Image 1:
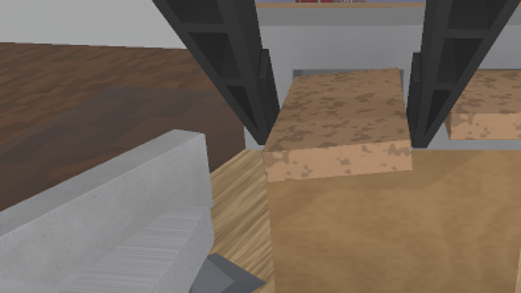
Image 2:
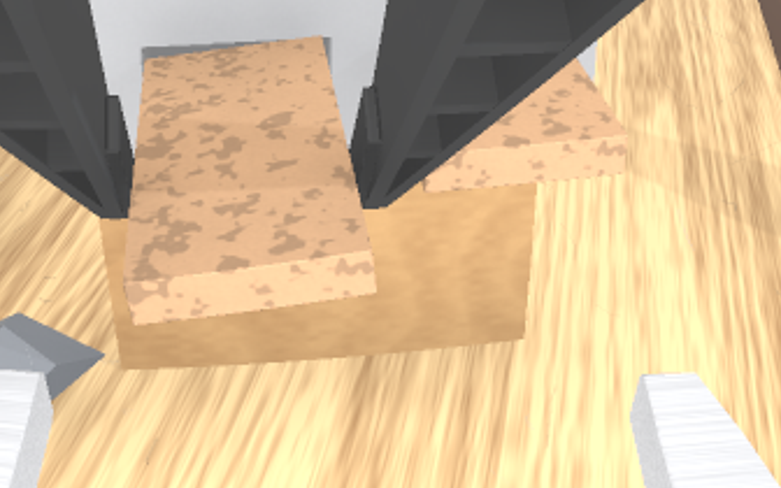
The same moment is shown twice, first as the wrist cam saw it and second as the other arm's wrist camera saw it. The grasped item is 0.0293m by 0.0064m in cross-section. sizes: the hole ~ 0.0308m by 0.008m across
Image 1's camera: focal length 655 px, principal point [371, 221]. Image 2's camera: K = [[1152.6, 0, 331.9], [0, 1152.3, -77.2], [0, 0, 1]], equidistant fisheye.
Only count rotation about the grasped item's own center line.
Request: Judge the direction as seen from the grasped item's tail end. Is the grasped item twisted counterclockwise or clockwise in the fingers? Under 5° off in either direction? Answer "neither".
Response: Counterclockwise
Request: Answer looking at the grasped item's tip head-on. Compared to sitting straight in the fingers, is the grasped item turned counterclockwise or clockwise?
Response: Clockwise
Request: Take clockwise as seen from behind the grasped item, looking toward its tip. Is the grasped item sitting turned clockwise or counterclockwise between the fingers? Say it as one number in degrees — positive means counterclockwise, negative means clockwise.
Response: 6
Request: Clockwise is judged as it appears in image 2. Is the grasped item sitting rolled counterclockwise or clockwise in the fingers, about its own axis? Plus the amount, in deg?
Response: Counterclockwise, 6°
